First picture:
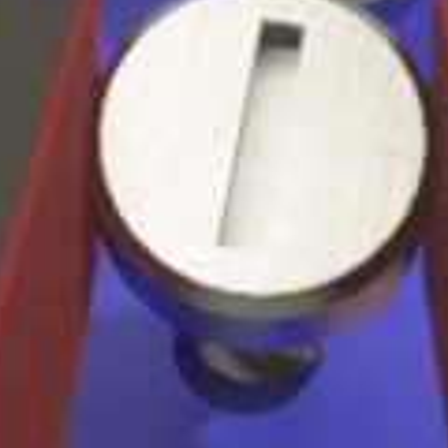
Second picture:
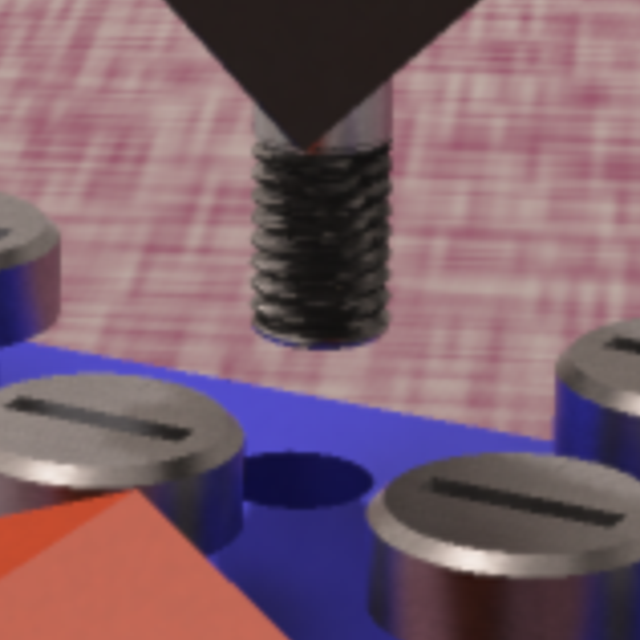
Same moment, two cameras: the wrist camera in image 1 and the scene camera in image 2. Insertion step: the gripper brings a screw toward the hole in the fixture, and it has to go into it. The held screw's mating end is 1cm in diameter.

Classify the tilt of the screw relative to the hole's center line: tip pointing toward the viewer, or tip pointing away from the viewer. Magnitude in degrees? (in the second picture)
0 deg
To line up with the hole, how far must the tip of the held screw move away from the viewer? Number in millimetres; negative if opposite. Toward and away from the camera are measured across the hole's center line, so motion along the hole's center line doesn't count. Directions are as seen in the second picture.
-0.4
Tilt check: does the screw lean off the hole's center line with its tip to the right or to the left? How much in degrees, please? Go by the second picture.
0 deg
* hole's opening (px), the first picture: (247, 336)
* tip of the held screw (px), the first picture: (259, 310)
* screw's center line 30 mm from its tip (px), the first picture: (262, 143)
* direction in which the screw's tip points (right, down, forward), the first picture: [0.00, 0.55, 0.83]
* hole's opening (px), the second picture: (295, 479)
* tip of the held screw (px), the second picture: (320, 327)
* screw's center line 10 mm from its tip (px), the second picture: (321, 191)
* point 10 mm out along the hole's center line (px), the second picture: (296, 345)
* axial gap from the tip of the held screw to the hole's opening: 11.2 mm
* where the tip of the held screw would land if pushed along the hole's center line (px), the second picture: (318, 478)
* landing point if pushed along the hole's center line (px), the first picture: (258, 356)
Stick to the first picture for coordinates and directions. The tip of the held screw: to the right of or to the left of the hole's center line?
right
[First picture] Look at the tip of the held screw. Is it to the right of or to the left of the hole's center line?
right
